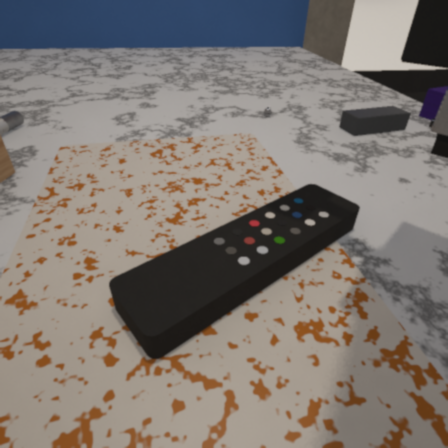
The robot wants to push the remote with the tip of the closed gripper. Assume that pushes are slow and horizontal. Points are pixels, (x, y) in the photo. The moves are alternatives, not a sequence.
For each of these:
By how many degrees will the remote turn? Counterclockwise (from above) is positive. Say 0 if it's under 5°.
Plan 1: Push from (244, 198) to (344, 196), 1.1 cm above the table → -15
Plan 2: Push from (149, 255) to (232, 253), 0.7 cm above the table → 8
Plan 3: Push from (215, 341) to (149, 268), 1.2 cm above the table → -31
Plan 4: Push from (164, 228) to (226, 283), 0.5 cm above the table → 25
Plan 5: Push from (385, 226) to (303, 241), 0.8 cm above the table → 12
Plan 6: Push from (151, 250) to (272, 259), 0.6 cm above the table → 8
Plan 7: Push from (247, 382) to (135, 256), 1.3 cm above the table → -37
